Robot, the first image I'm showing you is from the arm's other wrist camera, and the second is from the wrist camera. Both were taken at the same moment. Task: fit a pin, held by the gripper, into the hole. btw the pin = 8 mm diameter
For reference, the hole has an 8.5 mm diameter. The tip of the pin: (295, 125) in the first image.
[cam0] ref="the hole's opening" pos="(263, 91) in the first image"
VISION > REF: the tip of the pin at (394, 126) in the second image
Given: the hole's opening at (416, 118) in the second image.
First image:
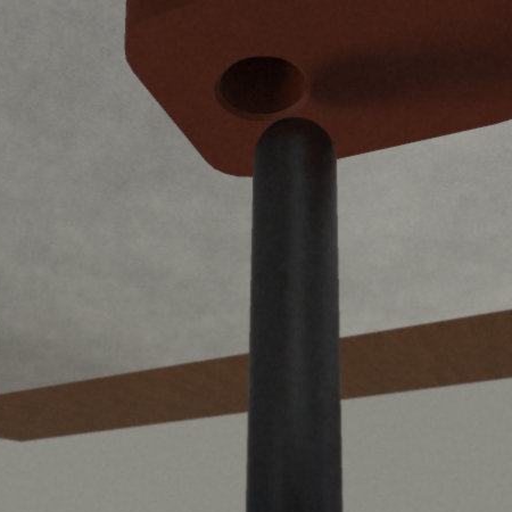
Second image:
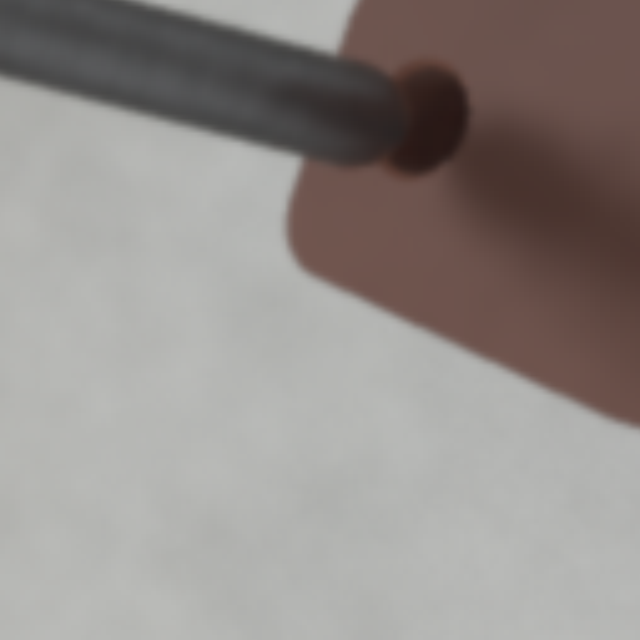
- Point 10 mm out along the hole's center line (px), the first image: (266, 179)
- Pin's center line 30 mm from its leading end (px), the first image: (294, 431)
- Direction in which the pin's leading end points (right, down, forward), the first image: [0.00, -0.96, 0.27]
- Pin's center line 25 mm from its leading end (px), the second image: (81, 41)
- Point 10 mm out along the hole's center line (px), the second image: (303, 86)
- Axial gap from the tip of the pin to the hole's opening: 4.1 mm
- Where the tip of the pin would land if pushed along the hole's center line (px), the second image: (440, 139)
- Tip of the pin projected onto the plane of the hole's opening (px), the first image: (292, 90)
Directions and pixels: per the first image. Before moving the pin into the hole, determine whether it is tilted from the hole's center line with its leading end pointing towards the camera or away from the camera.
Towards
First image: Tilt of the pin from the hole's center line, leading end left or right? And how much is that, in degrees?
Right, 3°
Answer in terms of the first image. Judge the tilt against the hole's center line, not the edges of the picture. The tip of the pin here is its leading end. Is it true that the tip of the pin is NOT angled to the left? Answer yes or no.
yes
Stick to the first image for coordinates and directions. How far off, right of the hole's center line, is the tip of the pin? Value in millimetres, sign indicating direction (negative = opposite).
3.0
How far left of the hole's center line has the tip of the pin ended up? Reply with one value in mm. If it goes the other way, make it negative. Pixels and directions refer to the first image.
-3.0
